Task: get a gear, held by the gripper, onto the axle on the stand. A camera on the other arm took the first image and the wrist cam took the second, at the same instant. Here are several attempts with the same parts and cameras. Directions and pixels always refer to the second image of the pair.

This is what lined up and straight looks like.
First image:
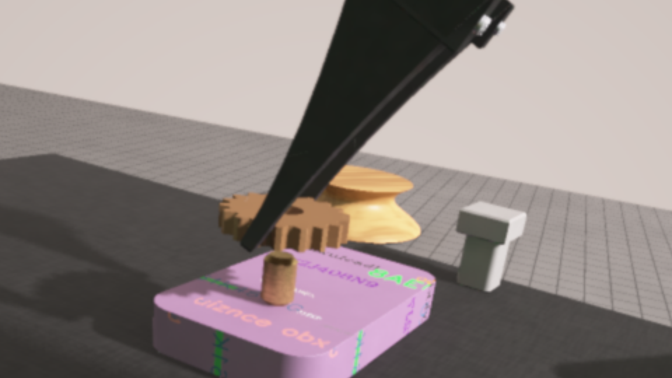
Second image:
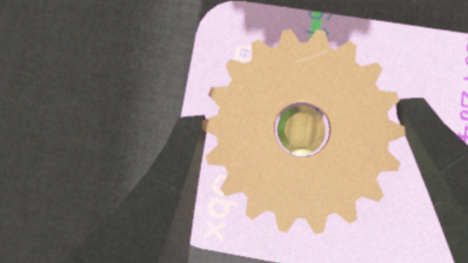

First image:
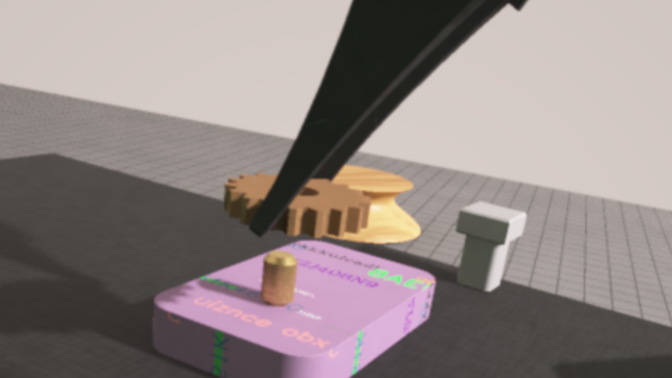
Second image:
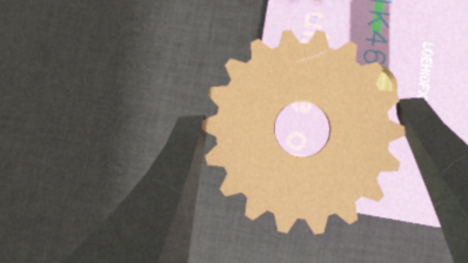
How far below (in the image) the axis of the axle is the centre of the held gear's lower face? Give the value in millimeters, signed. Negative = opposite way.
+12.2
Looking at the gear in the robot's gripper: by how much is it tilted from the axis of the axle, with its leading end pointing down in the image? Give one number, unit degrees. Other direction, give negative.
0
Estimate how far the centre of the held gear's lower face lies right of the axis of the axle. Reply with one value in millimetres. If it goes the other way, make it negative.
-20.9

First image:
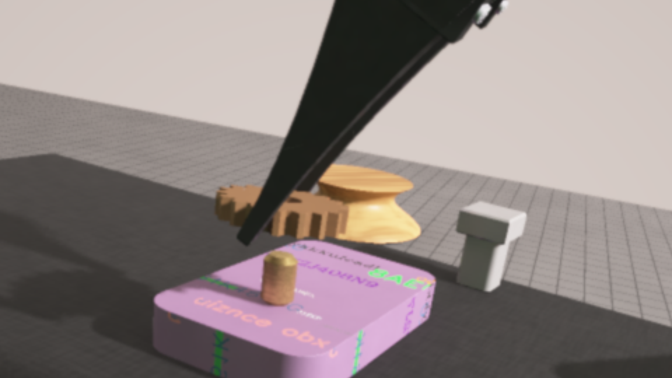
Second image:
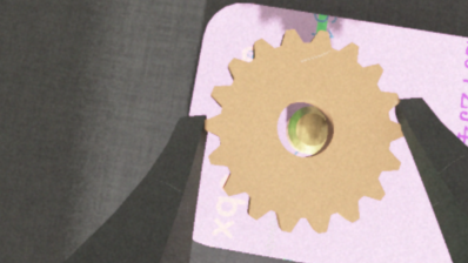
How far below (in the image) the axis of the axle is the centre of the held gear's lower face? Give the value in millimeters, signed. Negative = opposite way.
+0.3
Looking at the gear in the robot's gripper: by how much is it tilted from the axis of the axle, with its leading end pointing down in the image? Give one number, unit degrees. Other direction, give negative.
0
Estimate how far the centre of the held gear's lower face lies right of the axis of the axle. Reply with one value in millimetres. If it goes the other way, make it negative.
-3.8

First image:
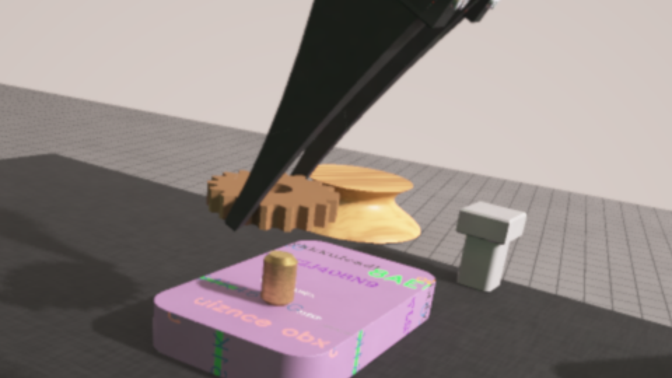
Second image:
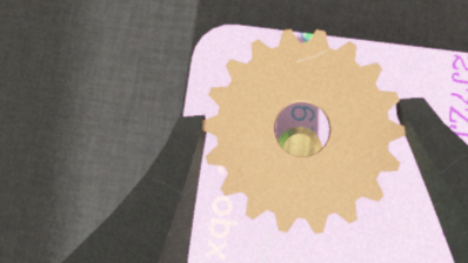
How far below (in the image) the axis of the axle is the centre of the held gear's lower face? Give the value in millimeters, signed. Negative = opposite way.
-5.0
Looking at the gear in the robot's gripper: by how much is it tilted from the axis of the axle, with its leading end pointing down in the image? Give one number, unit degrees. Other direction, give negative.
-1
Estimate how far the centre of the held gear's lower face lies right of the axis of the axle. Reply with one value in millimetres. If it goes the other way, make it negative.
-0.1

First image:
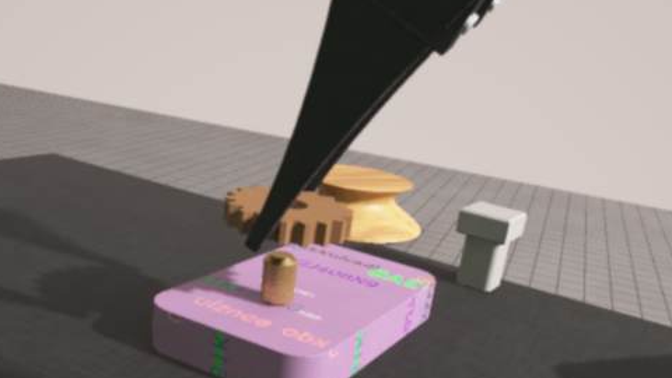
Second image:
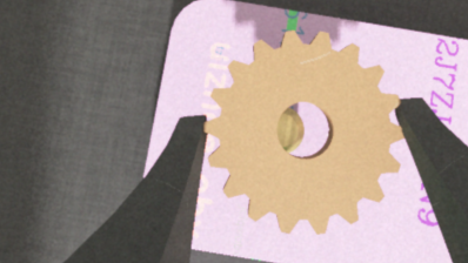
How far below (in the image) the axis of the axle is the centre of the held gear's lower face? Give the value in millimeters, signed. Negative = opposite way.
-0.4
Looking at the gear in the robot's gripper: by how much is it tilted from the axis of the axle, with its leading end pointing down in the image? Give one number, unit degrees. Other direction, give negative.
-2
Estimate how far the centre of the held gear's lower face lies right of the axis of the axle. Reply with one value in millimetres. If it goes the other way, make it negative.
+4.1

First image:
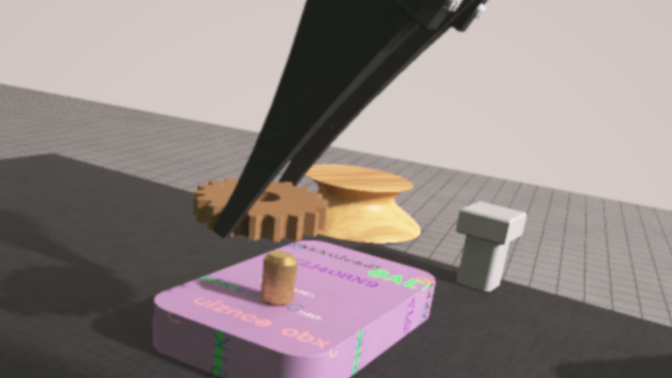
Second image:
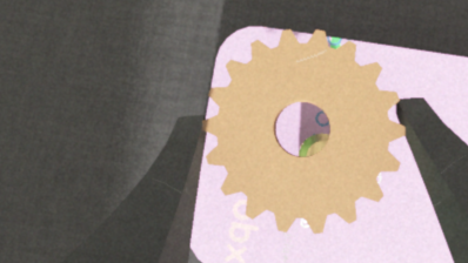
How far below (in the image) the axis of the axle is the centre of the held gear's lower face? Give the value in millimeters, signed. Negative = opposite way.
-7.0
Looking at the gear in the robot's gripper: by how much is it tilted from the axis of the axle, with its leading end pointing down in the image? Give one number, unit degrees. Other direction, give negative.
0
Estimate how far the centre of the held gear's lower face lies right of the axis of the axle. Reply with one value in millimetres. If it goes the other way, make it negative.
-5.2
